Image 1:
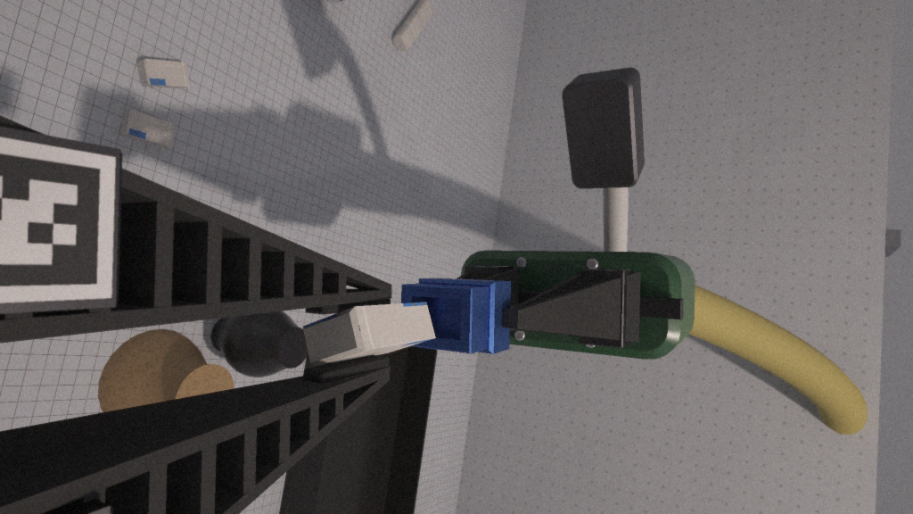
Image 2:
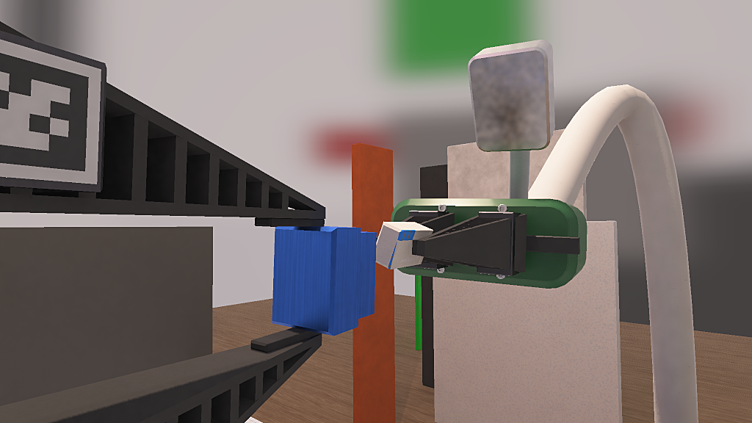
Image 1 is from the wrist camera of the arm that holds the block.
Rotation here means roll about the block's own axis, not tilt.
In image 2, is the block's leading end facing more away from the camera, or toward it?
toward

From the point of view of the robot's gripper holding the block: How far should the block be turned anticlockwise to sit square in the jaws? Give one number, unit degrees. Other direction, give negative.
-20

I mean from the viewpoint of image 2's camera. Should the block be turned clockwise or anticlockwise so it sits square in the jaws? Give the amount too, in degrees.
20° anticlockwise

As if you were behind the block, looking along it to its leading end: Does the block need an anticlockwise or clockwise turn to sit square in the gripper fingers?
clockwise

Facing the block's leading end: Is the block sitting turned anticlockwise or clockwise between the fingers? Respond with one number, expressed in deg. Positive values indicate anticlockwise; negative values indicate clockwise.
-20
